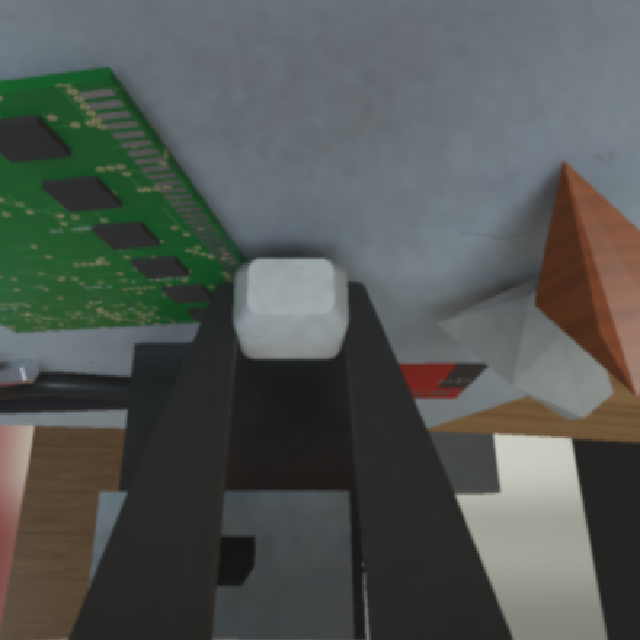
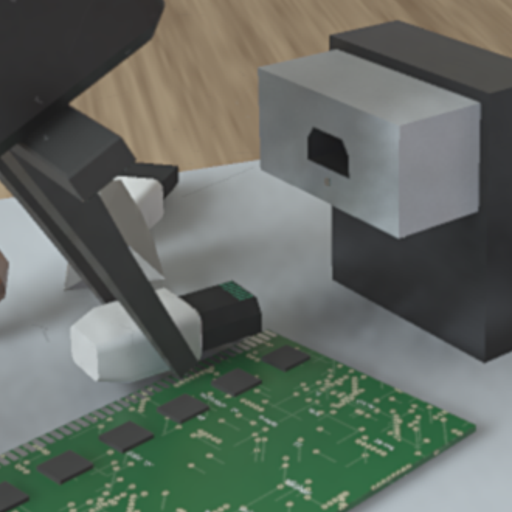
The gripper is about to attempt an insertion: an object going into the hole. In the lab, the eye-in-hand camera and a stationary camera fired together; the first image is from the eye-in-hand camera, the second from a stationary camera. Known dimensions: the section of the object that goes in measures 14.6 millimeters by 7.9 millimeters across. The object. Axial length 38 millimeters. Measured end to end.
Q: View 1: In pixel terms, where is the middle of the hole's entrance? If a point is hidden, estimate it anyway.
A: (215, 560)
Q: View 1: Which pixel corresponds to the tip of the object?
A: (290, 346)
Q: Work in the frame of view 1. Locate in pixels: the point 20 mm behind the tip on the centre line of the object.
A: (290, 318)
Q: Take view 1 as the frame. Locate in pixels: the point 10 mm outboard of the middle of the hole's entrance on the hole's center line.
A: (206, 563)
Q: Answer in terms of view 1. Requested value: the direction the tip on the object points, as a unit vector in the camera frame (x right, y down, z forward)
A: [0.00, 0.45, 0.89]
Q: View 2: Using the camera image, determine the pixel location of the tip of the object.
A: (245, 304)
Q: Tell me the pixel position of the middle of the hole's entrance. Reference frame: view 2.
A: (327, 151)
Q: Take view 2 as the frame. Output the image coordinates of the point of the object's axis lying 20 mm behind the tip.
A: (163, 329)
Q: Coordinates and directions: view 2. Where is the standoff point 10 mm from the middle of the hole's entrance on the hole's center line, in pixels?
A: (289, 162)
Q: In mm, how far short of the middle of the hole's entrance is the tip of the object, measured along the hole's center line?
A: 12 mm
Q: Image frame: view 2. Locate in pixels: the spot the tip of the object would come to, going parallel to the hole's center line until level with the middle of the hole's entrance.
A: (289, 288)
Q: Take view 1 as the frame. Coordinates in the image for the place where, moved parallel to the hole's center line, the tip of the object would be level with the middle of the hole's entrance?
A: (294, 359)
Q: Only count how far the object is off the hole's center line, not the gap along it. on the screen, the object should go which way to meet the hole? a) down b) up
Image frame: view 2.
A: b
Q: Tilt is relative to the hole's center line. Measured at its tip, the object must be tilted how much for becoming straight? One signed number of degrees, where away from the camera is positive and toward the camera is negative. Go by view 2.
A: +3°
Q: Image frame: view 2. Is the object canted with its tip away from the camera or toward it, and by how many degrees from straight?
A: Tip toward the camera, 3°
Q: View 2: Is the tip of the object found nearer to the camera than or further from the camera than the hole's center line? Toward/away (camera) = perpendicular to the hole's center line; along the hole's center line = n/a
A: Further
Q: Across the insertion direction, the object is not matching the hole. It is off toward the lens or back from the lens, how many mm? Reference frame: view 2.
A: Back from the lens, 31 mm.
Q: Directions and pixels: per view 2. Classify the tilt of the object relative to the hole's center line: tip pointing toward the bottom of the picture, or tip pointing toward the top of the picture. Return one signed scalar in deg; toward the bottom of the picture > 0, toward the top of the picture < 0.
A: 2
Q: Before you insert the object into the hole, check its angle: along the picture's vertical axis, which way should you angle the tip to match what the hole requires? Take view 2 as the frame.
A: Up
